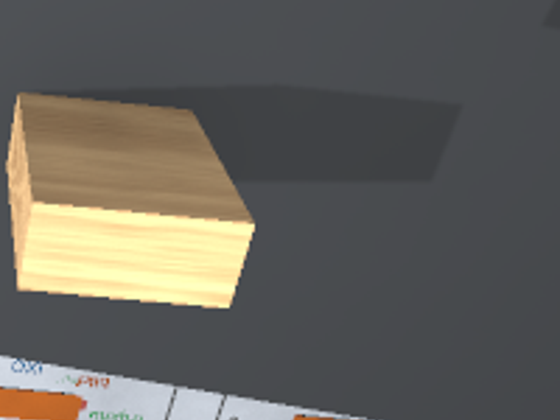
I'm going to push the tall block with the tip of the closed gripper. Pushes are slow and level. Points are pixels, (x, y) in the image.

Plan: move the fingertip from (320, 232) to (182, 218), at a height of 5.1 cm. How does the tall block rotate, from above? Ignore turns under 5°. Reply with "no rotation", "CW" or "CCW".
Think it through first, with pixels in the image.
In the image, it goes mostly left.
The center of mass is at (113, 190). Projected to the push's height, it's at (119, 207).
The push's line passes through the center of mass.
Pushing left, through the center of mass, slides it with almost no turn.
Answer: no rotation
